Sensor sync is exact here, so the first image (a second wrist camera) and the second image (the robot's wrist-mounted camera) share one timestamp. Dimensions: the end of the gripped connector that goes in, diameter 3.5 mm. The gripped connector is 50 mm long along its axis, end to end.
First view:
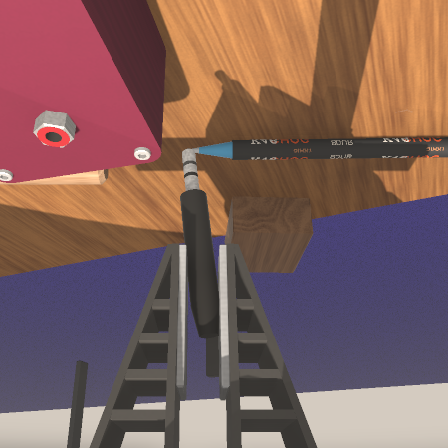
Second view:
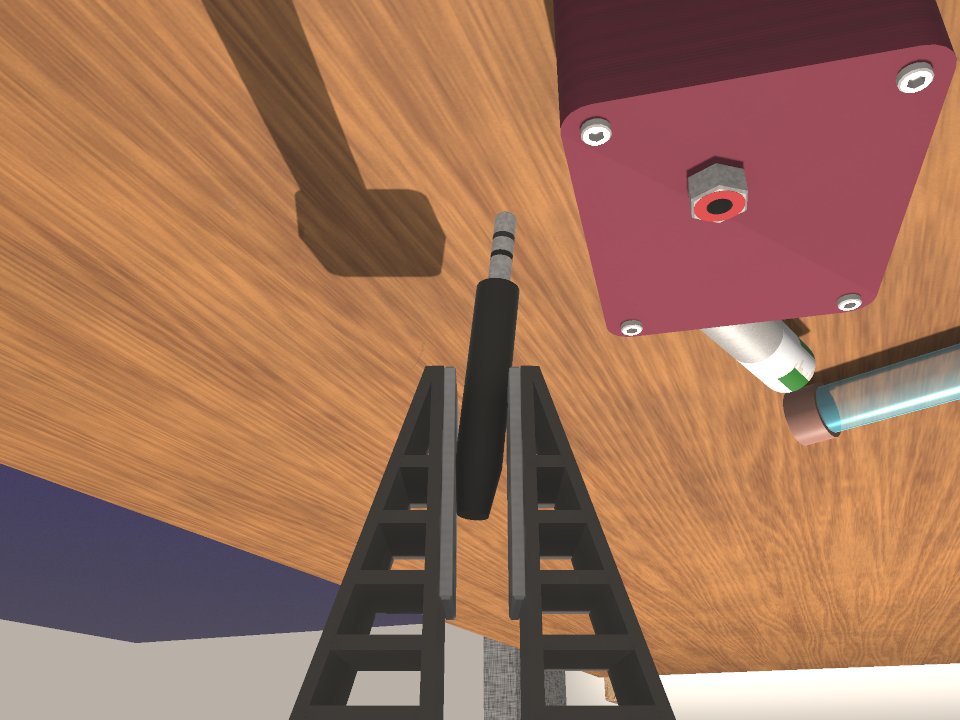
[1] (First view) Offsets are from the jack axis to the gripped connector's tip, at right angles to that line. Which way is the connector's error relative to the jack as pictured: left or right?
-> Right
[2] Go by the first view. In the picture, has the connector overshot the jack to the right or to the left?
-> It has overshot to the right.
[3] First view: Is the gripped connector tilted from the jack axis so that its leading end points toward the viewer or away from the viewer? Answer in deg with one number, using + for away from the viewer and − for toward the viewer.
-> 1
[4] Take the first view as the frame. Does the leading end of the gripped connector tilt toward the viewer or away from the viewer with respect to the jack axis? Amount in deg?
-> away, 1°
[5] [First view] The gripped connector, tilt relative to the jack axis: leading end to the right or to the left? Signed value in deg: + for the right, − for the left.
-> -6
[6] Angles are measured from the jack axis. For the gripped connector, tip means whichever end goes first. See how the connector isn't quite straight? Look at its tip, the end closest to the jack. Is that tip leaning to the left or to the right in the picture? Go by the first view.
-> Left
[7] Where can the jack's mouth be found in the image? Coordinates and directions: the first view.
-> (53, 137)
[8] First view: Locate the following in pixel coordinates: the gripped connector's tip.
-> (188, 151)
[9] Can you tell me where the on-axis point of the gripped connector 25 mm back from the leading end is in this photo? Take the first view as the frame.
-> (197, 235)
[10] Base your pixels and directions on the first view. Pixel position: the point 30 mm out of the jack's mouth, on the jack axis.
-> (36, 238)
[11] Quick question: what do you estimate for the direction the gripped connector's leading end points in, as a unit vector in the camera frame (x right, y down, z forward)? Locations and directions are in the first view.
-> [-0.10, -0.89, 0.45]
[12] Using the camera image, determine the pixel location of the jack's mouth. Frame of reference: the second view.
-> (719, 206)
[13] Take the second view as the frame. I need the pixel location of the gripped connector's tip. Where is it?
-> (506, 216)
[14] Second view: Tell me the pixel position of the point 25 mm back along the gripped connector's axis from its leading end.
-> (491, 352)
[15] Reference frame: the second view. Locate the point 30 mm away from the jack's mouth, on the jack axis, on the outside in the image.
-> (745, 368)
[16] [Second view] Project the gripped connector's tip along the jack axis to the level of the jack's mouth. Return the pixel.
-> (505, 199)
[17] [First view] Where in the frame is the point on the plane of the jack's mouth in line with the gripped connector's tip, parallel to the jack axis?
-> (188, 141)
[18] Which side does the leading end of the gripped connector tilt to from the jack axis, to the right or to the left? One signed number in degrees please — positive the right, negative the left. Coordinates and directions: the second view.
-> 6
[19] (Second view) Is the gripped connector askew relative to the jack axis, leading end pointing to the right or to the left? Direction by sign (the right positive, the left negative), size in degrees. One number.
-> 6
